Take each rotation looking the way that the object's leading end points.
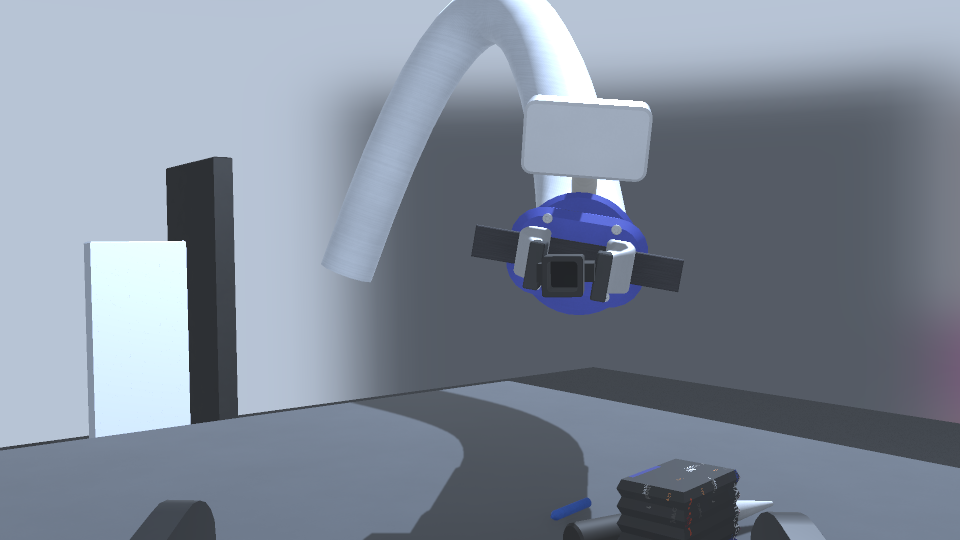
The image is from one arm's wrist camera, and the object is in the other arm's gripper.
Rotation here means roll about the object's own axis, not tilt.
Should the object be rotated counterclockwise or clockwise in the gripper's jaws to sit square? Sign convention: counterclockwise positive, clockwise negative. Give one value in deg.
10
